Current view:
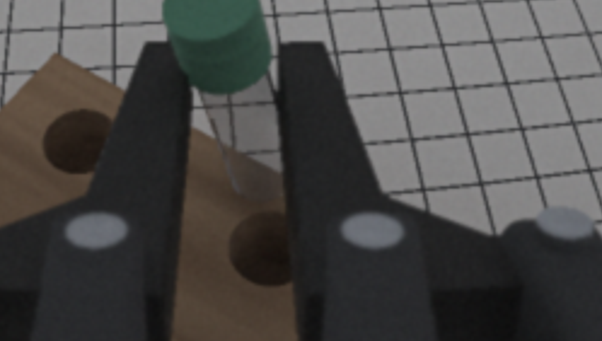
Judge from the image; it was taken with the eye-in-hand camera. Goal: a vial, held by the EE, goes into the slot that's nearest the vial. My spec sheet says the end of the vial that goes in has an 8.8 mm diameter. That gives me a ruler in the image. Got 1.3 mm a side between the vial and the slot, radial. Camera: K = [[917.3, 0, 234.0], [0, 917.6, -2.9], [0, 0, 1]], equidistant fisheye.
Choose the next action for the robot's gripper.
Tilt the vial's upper end 11° right, pivoting on its bottom. Shift the vial 2 mm right and 10 mm to the near side. Then slide it straight in.
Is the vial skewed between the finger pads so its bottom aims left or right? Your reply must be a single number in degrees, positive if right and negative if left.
11
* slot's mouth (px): (270, 248)
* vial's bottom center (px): (264, 176)
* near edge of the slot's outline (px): (268, 286)
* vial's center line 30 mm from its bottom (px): (220, 35)
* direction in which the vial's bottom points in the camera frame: [0.19, 0.67, 0.72]
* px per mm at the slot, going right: 7.5
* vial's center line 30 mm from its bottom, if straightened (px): (270, 34)
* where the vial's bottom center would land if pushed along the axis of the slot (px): (263, 186)
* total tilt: 11°
